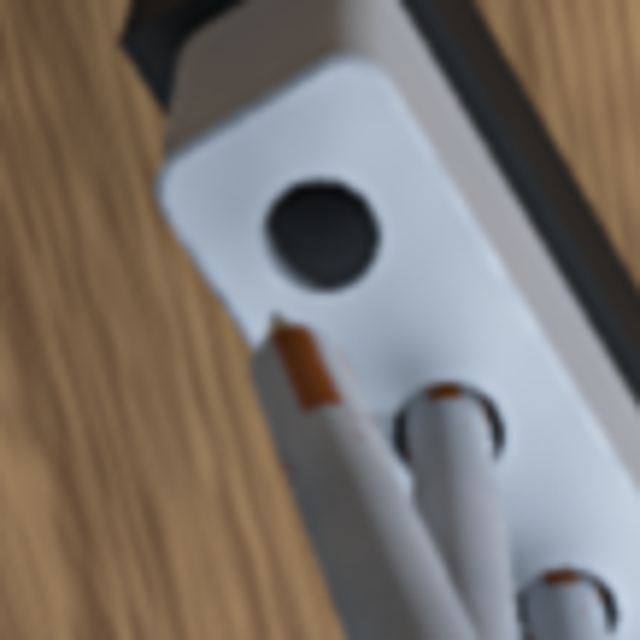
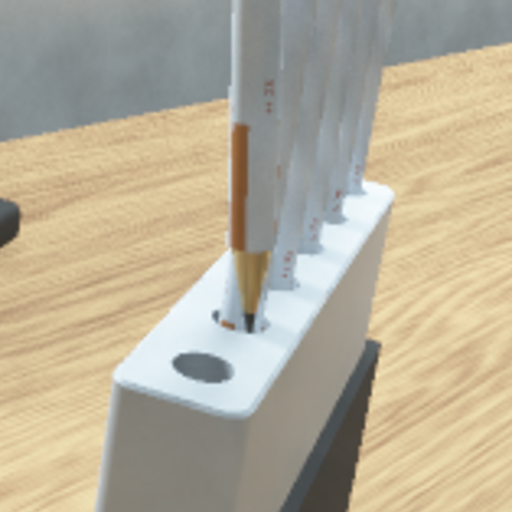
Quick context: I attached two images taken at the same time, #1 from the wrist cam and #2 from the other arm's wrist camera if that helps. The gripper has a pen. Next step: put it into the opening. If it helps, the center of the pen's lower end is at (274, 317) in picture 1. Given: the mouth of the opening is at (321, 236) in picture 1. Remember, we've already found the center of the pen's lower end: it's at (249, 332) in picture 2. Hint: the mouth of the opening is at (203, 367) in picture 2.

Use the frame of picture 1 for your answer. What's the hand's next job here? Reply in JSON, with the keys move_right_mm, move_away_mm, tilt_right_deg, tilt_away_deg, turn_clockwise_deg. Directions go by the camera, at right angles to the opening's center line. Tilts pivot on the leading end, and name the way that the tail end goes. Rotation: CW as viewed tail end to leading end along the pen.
{"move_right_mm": 4.8, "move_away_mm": -6.2, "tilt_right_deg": -8, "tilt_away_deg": 3, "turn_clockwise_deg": 0}
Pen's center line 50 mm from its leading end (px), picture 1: (344, 484)
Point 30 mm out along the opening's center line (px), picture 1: (321, 334)
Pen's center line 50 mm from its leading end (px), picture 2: (255, 80)
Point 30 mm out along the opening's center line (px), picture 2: (226, 226)
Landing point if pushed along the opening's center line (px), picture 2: (242, 373)
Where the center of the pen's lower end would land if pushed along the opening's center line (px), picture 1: (275, 289)

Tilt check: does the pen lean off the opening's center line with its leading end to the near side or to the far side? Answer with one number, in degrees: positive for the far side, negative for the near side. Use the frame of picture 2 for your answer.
-3.9

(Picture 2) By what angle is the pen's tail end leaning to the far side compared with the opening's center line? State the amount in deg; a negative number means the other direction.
3.9
